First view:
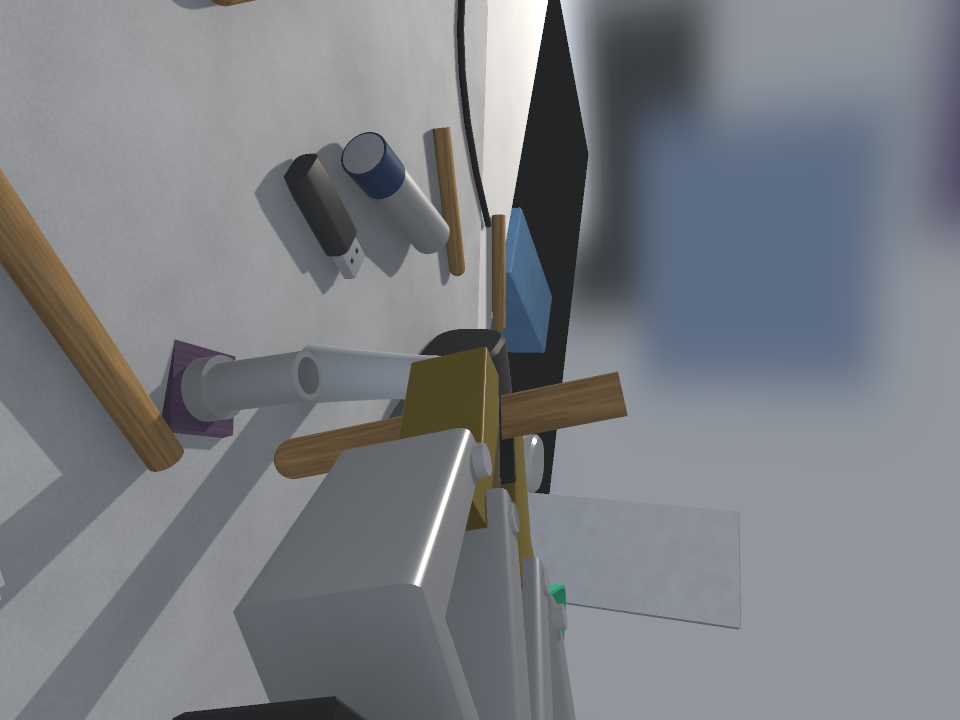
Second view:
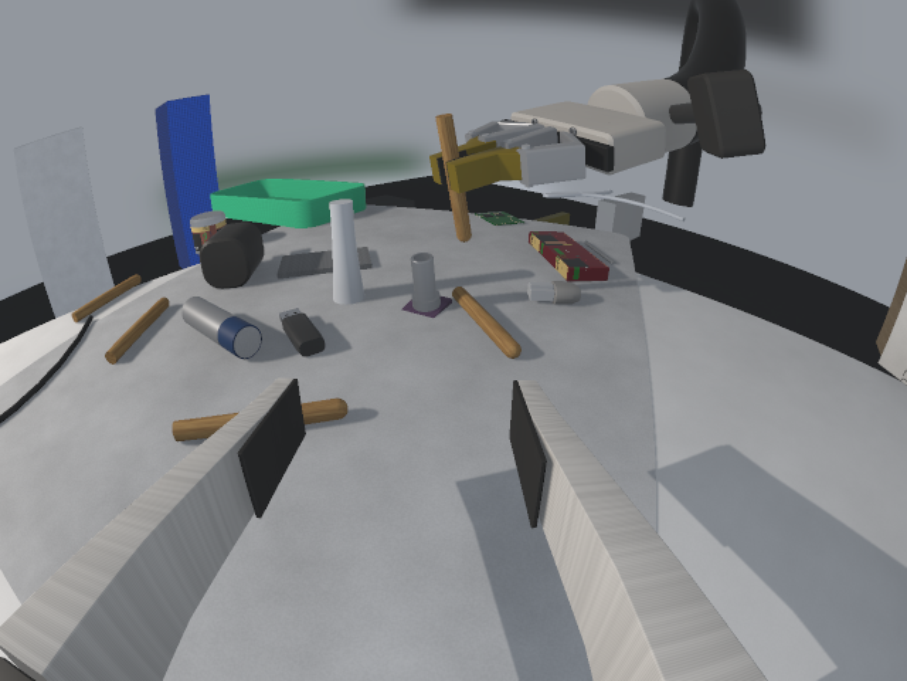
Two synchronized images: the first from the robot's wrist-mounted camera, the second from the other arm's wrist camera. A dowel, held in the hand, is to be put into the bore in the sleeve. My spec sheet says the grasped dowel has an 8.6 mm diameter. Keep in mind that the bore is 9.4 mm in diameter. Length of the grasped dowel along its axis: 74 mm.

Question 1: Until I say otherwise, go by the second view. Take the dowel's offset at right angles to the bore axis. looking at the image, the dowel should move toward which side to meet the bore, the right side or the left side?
the left side

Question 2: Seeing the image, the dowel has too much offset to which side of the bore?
The right

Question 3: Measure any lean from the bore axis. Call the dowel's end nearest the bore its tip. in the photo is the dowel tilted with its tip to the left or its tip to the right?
right

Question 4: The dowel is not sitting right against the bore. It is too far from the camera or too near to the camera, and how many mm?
Too far from the camera, by 10.8 mm.

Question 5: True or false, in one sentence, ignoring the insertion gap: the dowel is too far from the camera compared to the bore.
True, it is too far from the camera.

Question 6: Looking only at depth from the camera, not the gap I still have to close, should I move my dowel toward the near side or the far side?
Toward the near side.

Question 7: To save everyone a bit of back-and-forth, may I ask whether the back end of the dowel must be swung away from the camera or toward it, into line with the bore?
Away
